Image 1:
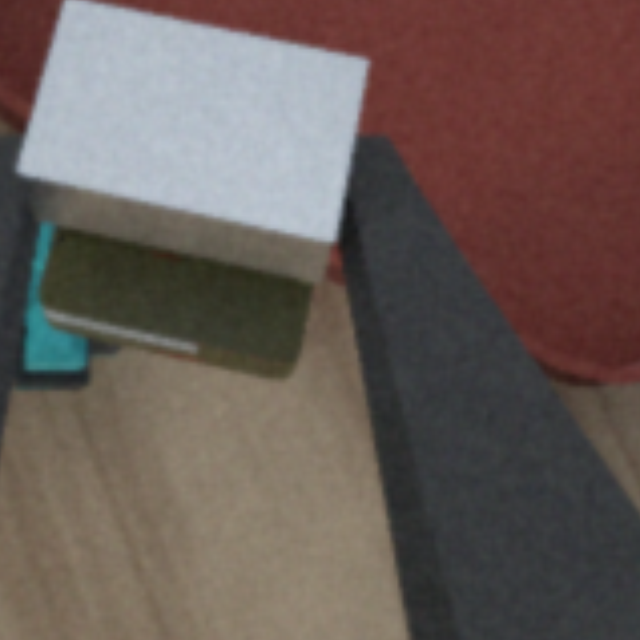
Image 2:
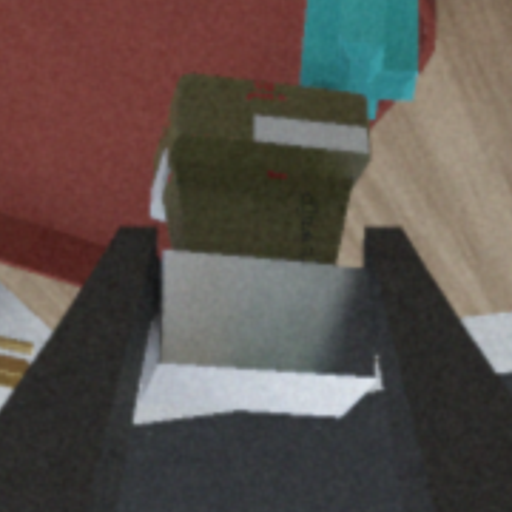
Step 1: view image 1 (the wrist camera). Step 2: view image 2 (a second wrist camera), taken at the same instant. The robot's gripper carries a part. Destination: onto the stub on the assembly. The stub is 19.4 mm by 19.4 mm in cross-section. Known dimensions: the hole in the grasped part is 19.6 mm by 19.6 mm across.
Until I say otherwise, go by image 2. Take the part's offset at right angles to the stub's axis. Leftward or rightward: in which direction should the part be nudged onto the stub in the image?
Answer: Rightward
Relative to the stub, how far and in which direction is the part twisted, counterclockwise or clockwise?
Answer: It's twisted 13° clockwise.
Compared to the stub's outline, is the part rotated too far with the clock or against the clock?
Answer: with
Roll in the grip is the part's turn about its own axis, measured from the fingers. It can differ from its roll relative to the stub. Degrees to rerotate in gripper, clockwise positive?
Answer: -13°
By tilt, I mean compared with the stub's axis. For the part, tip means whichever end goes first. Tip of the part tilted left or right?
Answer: Left
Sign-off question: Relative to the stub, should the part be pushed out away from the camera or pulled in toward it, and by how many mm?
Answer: In toward the camera, 6.2 mm
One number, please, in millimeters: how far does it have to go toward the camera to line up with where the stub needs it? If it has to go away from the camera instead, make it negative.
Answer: +6.2 mm
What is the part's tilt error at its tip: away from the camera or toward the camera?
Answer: The tip is off by 8° toward the camera.
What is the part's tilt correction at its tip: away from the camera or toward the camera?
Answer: The tip needs 8° away from the camera.
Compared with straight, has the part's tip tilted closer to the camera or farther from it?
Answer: Closer to the camera.
